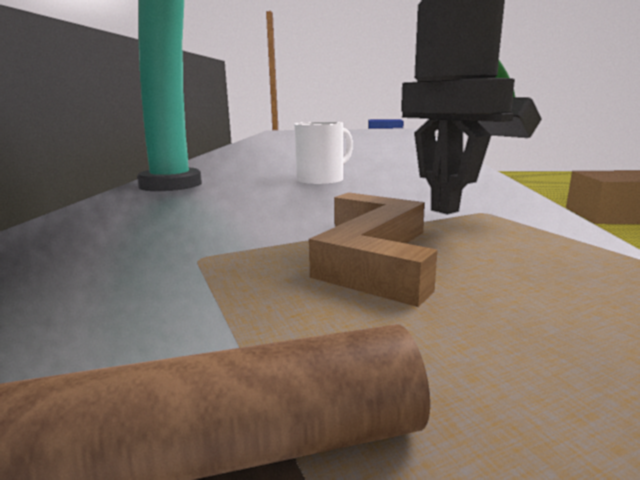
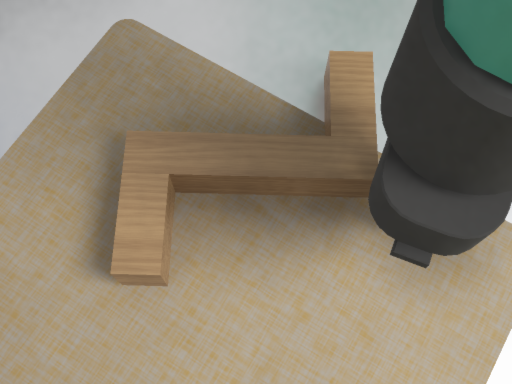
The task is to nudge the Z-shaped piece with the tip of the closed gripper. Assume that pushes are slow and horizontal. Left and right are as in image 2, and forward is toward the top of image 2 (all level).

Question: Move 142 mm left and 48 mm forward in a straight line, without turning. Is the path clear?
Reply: No.
